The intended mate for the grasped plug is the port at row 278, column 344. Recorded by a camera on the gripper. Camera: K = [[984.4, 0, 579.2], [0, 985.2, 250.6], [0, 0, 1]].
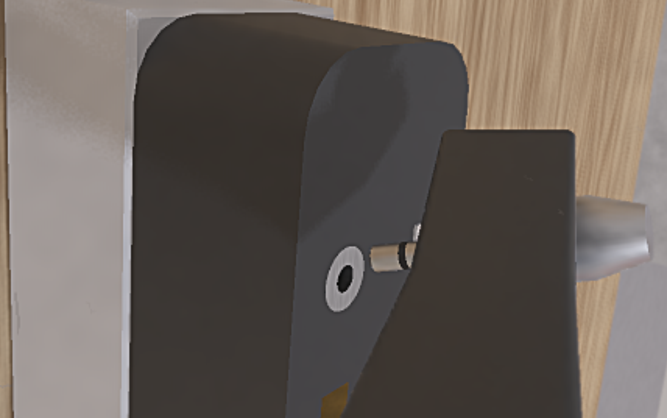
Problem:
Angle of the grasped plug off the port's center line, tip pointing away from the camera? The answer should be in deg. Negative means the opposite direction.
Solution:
-3

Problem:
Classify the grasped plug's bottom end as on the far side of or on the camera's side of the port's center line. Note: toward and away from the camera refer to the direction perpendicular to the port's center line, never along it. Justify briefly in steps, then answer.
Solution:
Tip at (372, 258), port at (344, 278)
Gap along the axis ≈ 12.3 mm
Pushed straight in, it lands at (291, 236)
Its miss has a component of 63.0 px towards the camera
Scale that way ≈ 3.85 px/mm
Offset = 63.0 / 3.85 = 16.4 mm
Answer: camera's side

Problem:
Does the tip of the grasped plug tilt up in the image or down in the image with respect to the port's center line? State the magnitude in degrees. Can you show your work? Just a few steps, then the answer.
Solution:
Tip at (372, 258)
30 mm back along its center line: (602, 236)
If it were straight, that would be at (590, 319)
The difference has a component of 83.2 px up in the image
At about 8.33 px/mm, that's 83.2 / 8.33 = 10.0 mm
Its back end leans asin(10.0 / 30) = 19° that way, so its tip points down in the image
Answer: down, 19 degrees
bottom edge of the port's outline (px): (340, 292)
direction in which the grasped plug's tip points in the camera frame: [-0.97, 0.09, 0.21]
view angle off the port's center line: 60 degrees
